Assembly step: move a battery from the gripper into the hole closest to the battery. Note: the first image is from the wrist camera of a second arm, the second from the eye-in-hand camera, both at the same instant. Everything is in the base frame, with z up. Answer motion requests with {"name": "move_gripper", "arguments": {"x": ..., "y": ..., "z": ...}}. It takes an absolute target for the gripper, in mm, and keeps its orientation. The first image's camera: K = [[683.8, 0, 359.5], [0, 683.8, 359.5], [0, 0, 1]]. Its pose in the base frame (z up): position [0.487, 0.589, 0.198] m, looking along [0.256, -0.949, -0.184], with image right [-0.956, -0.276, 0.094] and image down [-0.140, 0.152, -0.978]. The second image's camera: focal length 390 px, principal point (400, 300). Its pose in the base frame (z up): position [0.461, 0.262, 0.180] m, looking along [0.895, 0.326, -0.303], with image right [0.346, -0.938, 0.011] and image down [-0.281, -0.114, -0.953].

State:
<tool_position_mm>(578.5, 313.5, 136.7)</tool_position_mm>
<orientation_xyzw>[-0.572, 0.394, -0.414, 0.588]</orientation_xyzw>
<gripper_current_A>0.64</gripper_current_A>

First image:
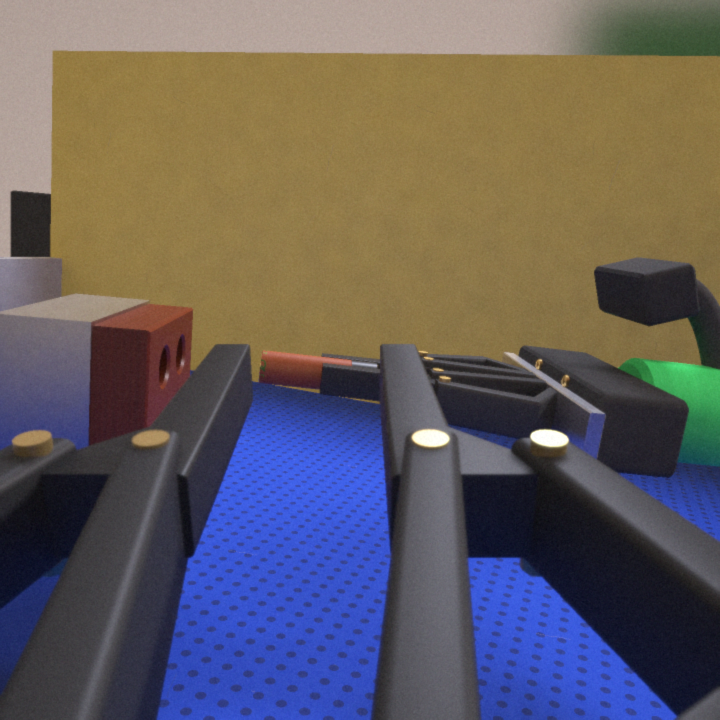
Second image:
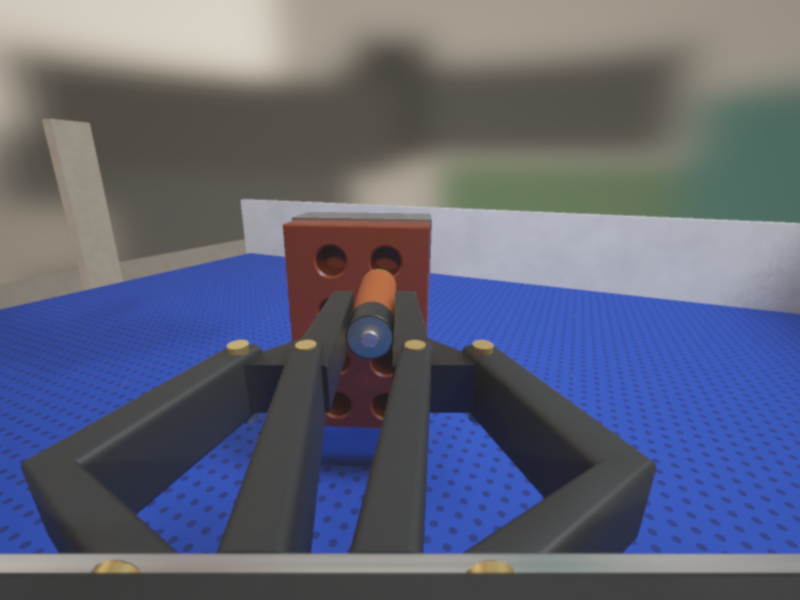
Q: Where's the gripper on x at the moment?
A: 578.5
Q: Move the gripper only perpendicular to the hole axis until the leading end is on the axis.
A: {"name": "move_gripper", "arguments": {"x": 578.5, "y": 313.5, "z": 139.0}}
